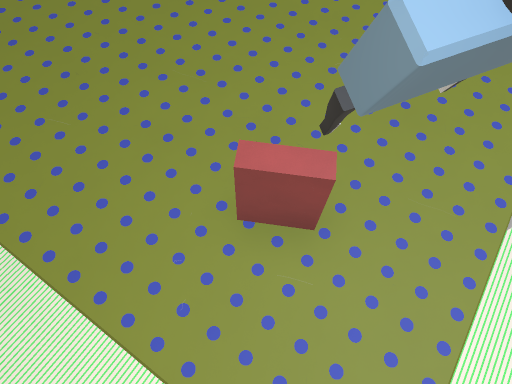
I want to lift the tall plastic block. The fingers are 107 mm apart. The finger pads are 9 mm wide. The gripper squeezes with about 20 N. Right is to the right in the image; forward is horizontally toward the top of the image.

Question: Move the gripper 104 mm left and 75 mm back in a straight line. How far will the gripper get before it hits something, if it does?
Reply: About 31 mm
